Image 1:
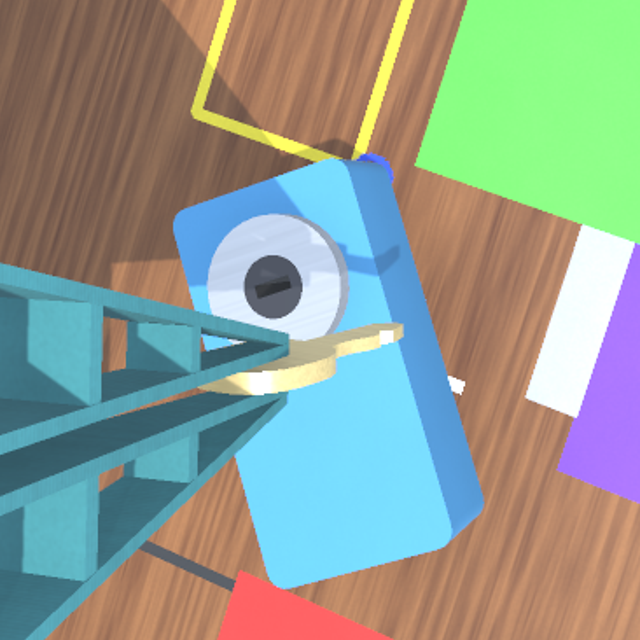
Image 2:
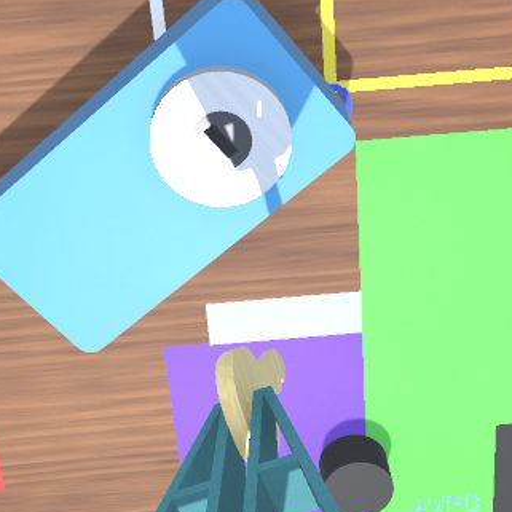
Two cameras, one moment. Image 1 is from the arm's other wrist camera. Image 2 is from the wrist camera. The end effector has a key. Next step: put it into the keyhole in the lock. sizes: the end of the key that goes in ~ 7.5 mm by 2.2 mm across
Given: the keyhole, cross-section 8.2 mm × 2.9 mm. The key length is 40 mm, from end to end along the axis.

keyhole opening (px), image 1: [272, 286]
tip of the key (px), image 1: [398, 329]
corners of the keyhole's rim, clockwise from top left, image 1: [254, 285], [288, 274], [291, 287], [257, 299]
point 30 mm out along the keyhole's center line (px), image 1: [192, 299]
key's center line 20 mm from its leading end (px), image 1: [313, 352]
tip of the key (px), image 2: [278, 363]
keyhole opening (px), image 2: [220, 141]
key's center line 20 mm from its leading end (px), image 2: [259, 389]
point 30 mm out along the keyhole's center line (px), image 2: [220, 193]
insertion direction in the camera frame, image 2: [-0.04, -0.44, 0.90]
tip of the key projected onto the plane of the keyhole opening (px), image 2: [272, 297]
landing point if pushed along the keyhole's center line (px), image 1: [452, 313]
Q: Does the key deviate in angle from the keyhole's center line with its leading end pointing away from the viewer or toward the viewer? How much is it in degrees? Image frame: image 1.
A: 21.6° toward
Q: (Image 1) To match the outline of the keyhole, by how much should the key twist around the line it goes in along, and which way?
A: Anticlockwise, 19.2°.
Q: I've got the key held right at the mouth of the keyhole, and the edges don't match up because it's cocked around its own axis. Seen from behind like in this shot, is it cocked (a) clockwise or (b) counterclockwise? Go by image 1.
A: a
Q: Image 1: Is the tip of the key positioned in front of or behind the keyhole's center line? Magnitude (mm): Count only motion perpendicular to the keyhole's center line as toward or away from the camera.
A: 38 mm in front
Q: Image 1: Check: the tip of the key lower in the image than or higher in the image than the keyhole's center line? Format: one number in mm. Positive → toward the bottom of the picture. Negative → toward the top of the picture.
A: 13
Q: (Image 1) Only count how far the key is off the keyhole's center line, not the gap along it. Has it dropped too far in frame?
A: Yes
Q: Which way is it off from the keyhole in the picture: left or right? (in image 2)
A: Right
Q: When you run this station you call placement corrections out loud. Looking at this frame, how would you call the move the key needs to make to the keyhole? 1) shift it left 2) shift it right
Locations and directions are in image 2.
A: 1
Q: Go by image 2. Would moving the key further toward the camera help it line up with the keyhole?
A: Yes
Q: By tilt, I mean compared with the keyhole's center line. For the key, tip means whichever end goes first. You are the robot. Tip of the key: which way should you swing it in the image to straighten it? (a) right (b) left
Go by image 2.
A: b
